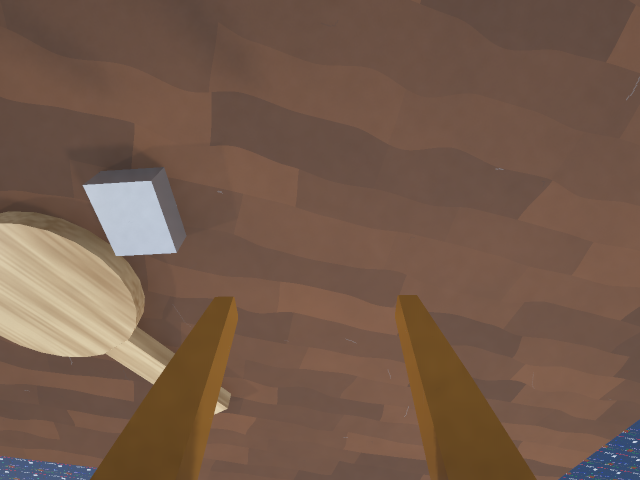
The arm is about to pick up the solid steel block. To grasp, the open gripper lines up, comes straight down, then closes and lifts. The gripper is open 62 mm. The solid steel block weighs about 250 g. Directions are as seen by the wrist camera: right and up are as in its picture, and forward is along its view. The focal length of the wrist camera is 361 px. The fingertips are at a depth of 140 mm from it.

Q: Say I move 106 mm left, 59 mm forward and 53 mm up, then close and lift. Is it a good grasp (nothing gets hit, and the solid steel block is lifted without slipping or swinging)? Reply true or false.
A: true

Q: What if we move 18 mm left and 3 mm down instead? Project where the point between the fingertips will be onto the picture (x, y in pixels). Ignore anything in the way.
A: [268, 313]

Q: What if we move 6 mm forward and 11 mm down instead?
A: [316, 330]
